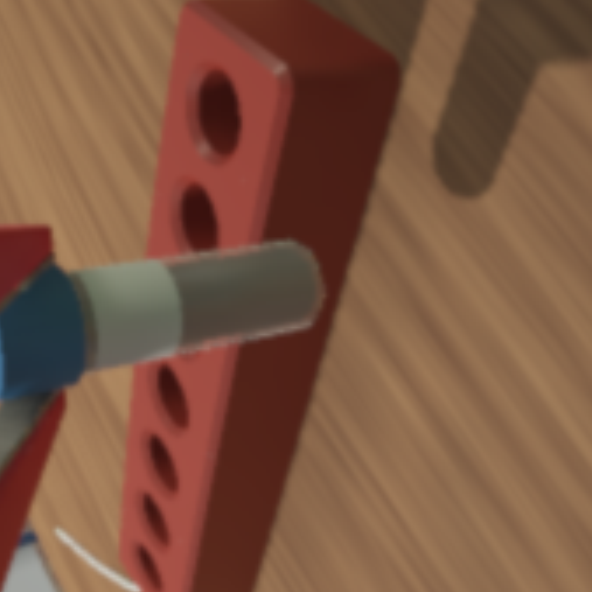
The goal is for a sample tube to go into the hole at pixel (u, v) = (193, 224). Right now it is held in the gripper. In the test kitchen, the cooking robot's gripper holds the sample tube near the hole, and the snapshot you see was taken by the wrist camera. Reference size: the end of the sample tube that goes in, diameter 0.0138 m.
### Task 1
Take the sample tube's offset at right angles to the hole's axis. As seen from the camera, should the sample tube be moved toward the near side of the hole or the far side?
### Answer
far

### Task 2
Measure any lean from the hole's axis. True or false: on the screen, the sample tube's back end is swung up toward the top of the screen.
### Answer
True

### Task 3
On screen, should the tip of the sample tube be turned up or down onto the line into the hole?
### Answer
up

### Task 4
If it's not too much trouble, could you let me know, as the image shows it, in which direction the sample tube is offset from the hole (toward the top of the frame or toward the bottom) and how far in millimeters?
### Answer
Toward the bottom of the frame, 14 mm

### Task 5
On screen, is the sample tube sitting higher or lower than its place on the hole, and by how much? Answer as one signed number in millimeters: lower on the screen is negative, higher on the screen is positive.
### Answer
-14 mm

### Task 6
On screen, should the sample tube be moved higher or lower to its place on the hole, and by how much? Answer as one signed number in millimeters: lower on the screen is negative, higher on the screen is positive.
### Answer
+14 mm
